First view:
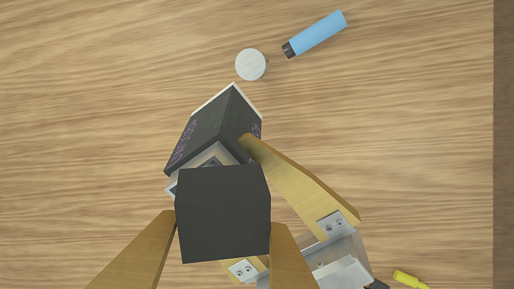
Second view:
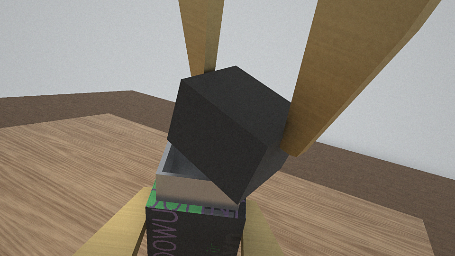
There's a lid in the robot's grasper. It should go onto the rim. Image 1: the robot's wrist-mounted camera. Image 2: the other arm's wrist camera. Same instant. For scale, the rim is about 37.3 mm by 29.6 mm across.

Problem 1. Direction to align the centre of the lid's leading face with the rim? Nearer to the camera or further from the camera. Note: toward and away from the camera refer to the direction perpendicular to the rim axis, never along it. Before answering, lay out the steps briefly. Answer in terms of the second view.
The second view: leading end at (225, 154), rim at (204, 157)
The first view: leading end at (222, 193), rim at (206, 191)
Let g be the gap along the axis, d the offset away from the second view's camera, and s the offset to the right in the second view
s ≈ 9.5 mm
In the second view it looks 1.9 mm out along the axis: 0.76 g + 0.65 d - 0.03 s = 1.9
In the first view it looks -1.0 mm out along the axis: 0.62 g - 0.46 d - 0.63 s = -1.0
Solving: g = 5.6 mm, d = -3.2 mm
Final answer: further

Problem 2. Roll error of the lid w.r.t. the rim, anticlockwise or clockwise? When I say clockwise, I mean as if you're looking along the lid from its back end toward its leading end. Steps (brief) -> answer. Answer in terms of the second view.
Across its leading end, its midline runs from (194, 128) to (261, 185)
Matched to the rim, that would run from (180, 142) to (268, 166)
So it's rolled about 37° clockwise
Final answer: clockwise

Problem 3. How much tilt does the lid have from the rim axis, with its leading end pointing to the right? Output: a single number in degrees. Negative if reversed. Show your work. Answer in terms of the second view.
Leading end at (225, 154)
30 mm back along its center line: (248, 99)
If it were straight, that would be at (235, 94)
The difference has a component of 13.7 px to the right
At about 2.61 px/mm, that's 13.7 / 2.61 = 5.2 mm
Its back end leans asin(5.2 / 30) = 10° that way, so its leading end points to the left
Final answer: -10

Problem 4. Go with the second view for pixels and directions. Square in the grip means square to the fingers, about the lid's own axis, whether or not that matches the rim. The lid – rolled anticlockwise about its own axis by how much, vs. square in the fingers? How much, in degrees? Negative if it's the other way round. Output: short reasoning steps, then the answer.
Across its leading end, its midline runs from (194, 128) to (261, 185)
Square in the fingers, that would run from (198, 126) to (256, 188)
So it's rolled about 8° anticlockwise
Final answer: 8

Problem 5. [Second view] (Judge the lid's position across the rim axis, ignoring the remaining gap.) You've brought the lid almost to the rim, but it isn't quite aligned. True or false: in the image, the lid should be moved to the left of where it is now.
True

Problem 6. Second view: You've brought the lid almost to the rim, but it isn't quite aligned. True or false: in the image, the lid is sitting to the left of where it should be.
False

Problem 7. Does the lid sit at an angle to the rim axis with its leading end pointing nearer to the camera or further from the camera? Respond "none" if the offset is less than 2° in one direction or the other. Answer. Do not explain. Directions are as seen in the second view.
further
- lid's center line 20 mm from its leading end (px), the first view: (224, 216)
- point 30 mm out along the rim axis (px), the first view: (196, 230)
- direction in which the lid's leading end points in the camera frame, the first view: [-0.14, -0.42, 0.90]
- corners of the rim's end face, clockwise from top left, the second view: (170, 133), (243, 143), (243, 185), (155, 173)
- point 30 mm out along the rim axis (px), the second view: (210, 100)
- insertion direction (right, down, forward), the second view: [-0.13, 0.82, 0.56]
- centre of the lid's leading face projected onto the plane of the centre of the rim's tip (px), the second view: (224, 164)
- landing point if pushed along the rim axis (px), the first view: (223, 186)

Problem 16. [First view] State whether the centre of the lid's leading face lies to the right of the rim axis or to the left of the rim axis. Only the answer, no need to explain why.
right

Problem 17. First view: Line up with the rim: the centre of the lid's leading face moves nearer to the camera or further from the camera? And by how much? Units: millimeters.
5.5 mm further
